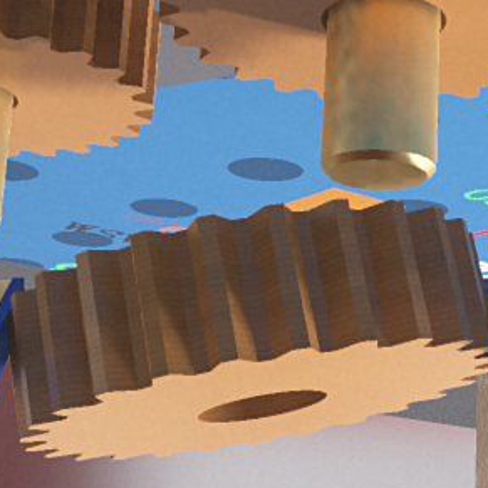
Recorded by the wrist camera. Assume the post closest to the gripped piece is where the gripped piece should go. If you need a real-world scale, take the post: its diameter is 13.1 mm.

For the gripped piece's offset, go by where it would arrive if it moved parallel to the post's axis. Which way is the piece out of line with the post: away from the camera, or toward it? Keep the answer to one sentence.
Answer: It is out of line away from the camera.
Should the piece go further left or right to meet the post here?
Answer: right
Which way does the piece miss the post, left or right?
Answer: left
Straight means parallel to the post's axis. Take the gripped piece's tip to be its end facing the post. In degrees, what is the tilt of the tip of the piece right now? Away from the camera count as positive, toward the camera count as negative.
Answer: +2.5°
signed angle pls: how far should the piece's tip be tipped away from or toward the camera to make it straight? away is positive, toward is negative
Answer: -2.5°
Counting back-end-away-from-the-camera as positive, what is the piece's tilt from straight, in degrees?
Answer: -2.5 degrees
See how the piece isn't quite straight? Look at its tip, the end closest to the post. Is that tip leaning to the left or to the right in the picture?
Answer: Left
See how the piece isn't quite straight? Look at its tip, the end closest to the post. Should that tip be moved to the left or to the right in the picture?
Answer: Right
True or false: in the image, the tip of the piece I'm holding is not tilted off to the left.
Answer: False
